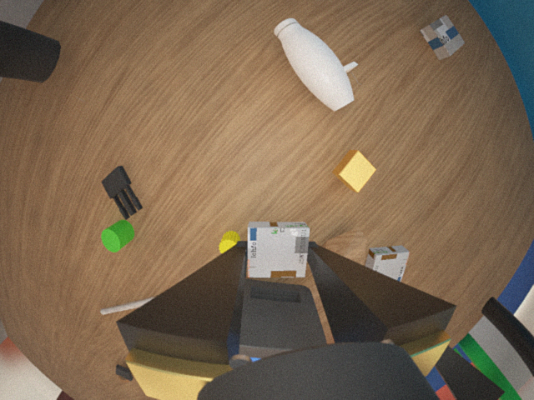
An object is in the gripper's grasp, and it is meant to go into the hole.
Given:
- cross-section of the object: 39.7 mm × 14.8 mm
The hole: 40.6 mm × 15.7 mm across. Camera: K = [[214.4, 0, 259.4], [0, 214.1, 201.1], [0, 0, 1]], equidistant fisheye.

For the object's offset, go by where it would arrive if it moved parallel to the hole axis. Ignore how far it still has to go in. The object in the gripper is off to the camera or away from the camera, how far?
To the camera, 7 mm.
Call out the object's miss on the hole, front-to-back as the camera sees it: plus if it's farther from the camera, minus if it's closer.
-7 mm
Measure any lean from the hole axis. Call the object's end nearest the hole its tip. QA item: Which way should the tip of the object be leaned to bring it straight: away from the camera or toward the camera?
The tip should be leaned 2.7° away from the camera.
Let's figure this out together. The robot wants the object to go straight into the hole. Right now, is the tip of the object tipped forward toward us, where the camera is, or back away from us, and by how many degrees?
Forward toward us, 2.7 degrees.
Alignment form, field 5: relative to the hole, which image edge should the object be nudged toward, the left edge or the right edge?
Right edge
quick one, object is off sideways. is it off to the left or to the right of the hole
to the left
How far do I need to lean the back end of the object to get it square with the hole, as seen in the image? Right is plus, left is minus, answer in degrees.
8.7°
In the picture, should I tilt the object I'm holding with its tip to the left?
Yes
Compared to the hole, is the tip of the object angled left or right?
Right.
